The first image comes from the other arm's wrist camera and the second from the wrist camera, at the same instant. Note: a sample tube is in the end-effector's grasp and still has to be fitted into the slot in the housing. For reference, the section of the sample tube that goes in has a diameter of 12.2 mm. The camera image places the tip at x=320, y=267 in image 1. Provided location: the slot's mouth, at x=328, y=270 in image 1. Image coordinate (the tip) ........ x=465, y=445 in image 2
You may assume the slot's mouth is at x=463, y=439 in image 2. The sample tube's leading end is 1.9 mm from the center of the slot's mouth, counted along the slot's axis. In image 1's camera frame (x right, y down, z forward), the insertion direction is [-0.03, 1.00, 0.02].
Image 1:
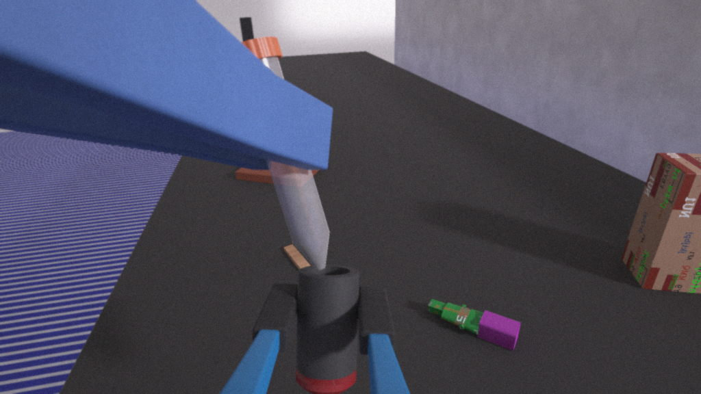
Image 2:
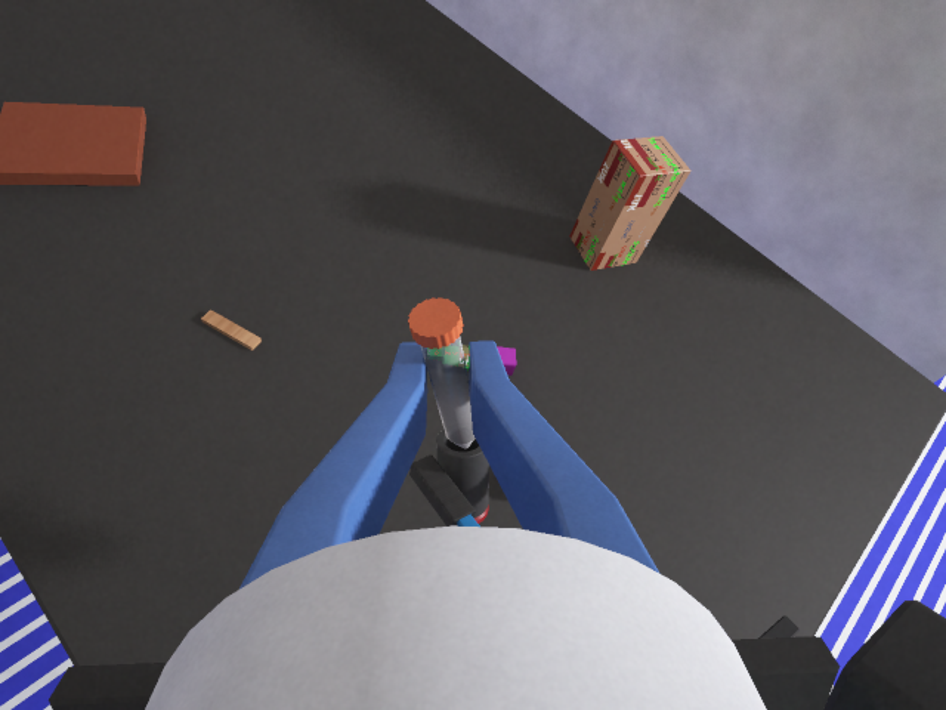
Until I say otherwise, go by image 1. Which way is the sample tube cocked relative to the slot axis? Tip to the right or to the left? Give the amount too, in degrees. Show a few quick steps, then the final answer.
Tip at x=320, y=267
50 mm back along its center line: x=274, y=117
If it were straight, that would be at x=324, y=114
The difference has a component of 48.3 px to the left
At about 3.23 px/mm, that's 48.3 / 3.23 = 15.0 mm
Its rear end leans asin(15.0 / 50) = 17° that way, so its tip points to the right
Final answer: 17° right
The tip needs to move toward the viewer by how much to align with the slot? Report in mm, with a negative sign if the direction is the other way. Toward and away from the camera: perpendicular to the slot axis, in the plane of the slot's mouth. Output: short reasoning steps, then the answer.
Image 1: tip at x=320, y=267, slot at x=328, y=270
Image 2: tip at x=465, y=445, slot at x=463, y=439
Let g be the gap along the axis, d the offset away from image 1's camera, and s the offset to the right in image 1
s ≈ -2.7 mm
In image 1 it looks 0.8 mm out along the axis: 0.98 g + 0.21 d = 0.8
In image 2 it looks 0.9 mm across the axis (right is positive): -0.6 d + 0.8 s = 0.9
Solving: g = 1.9 mm, d = -5.1 mm
Final answer: -5.1
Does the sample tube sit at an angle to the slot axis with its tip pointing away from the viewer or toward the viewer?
away
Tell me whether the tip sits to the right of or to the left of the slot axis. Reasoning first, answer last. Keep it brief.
Tip at x=320, y=267, slot at x=328, y=270
Gap along the axis ≈ 1.9 mm
Pushed straight in, it lands at x=320, y=273
Its miss has a component of 8.1 px to the left
Scale that way ≈ 3.0 px/mm
Offset = 8.1 / 3.0 = 2.7 mm
Final answer: left
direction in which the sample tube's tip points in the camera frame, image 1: [0.26, 0.94, 0.22]
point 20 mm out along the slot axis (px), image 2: x=462, y=396
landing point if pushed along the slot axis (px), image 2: x=465, y=449
